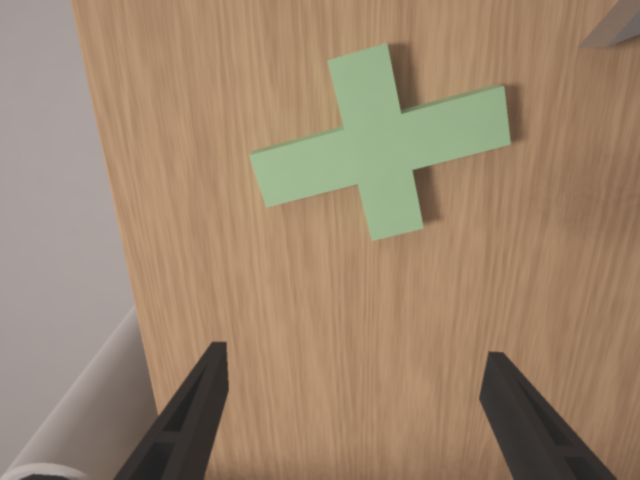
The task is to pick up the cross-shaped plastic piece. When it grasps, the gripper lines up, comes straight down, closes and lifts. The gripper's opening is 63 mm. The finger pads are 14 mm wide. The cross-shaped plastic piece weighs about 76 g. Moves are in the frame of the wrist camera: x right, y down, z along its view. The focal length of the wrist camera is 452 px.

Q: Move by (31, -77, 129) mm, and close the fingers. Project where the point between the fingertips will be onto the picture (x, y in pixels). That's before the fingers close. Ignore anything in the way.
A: (394, 155)

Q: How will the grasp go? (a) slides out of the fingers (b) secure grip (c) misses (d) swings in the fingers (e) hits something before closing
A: e

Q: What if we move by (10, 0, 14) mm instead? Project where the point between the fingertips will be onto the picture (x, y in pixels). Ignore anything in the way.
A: (386, 356)

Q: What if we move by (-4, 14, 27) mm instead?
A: (337, 390)
